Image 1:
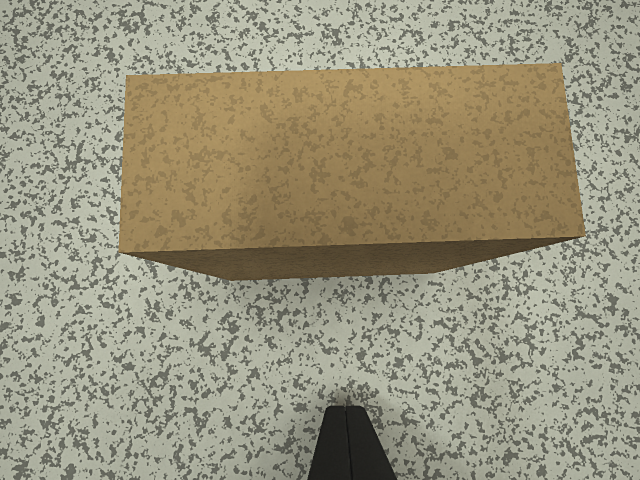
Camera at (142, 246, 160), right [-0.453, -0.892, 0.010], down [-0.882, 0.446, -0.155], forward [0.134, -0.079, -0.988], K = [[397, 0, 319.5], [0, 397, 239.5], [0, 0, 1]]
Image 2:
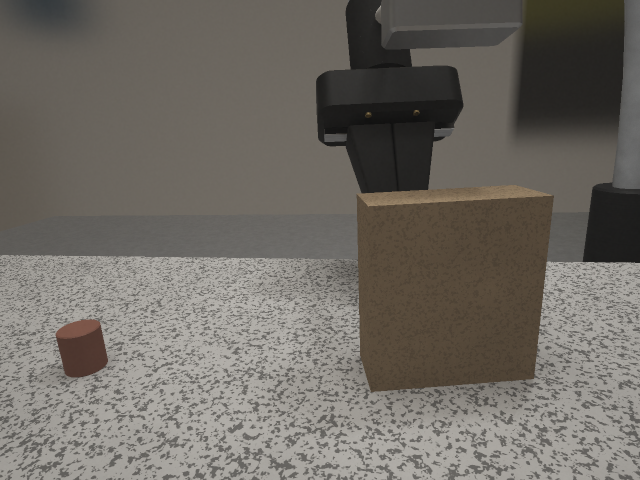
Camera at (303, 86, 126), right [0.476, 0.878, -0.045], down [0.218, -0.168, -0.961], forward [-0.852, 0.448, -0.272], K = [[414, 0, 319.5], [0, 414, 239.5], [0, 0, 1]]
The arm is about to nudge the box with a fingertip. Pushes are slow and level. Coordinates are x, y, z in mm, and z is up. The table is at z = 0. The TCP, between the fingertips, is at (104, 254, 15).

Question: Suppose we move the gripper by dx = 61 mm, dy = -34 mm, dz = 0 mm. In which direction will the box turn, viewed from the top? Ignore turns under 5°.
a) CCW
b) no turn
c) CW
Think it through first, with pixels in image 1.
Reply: The push goes from (344, 411) to (350, 214).
In image 1, it goes mostly up.
The center of mass is at (336, 211). Projected to the push's height, it's at (332, 229).
The push's line passes right of the center of mass.
Pushing up, right of the center of mass, turns it counterclockwise.
Answer: a

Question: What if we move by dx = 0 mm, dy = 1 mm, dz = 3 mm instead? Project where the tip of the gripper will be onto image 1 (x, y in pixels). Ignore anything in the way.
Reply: (341, 414)

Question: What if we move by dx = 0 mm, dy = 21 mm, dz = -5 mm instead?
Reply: (291, 436)
